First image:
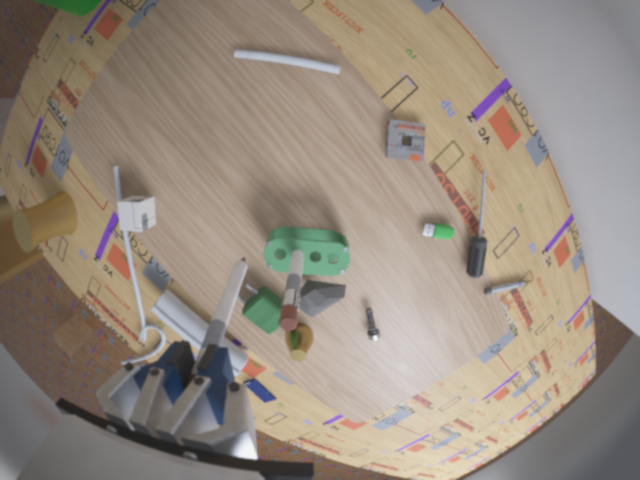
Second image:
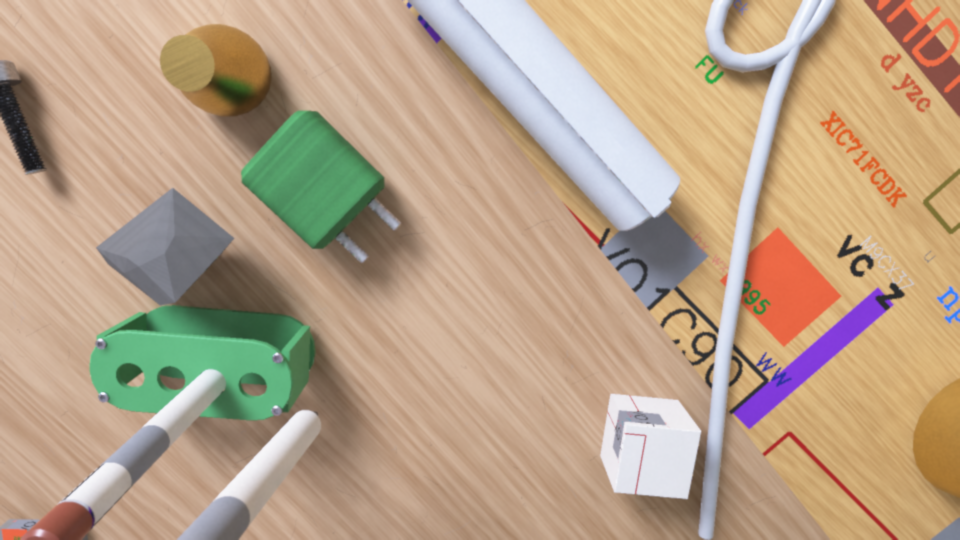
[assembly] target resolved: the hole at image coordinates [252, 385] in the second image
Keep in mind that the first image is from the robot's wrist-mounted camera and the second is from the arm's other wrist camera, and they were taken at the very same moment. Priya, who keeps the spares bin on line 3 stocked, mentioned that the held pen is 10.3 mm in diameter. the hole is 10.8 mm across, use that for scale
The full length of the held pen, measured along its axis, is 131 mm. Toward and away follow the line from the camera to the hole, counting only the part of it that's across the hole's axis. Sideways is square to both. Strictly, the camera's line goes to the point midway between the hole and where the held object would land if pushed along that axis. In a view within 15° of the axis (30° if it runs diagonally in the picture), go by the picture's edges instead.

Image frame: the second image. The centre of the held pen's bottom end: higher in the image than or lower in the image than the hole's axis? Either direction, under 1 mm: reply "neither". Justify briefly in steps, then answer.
Leading end at (316, 413), hole at (252, 385)
Gap along the axis ≈ 16.1 mm
Pushed straight in, it lands at (326, 394)
Its miss has a component of 8.9 px toward the bottom of the picture
Scale that way ≈ 2.43 px/mm
Offset = 8.9 / 2.43 = 3.7 mm
Answer: Lower
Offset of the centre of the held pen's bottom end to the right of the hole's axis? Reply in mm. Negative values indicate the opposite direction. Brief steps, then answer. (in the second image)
Leading end at (316, 413), hole at (252, 385)
Gap along the axis ≈ 16.1 mm
Pushed straight in, it lands at (326, 394)
Its miss has a component of 73.1 px to the right
Scale that way ≈ 2.6 px/mm
Offset = 73.1 / 2.6 = 28.1 mm
Answer: 28.1
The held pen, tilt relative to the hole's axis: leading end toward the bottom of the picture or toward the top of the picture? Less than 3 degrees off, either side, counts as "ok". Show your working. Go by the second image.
Leading end at (316, 413)
50 mm back along its center line: (269, 468)
If it were straight, that would be at (272, 492)
The difference has a component of 22.7 px toward the top of the picture
At about 3.2 px/mm, that's 22.7 / 3.2 = 7.1 mm
Its back end leans asin(7.1 / 50) = 8° that way, so its leading end points toward the bottom of the picture
Answer: Down
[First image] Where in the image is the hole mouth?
(280, 254)
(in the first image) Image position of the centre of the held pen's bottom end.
(244, 257)
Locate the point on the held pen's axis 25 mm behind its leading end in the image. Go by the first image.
(237, 274)
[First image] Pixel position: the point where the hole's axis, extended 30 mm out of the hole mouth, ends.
(275, 268)
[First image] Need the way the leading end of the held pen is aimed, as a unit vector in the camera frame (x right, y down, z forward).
[-0.03, -0.46, 0.89]
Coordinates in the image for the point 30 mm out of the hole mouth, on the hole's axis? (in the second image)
(221, 421)
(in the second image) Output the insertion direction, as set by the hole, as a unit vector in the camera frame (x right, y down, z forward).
[-0.01, -0.22, 0.97]
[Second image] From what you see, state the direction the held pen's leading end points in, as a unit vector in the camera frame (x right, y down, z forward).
[0.00, -0.08, 1.00]
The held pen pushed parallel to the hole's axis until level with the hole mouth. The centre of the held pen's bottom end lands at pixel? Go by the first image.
(248, 250)
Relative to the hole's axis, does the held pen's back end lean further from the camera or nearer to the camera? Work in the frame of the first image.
Further
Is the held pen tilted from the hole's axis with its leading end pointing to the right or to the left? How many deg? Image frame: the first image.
4 degrees left
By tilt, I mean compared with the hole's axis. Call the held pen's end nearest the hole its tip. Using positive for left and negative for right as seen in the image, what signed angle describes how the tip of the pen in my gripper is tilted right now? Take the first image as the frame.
4°
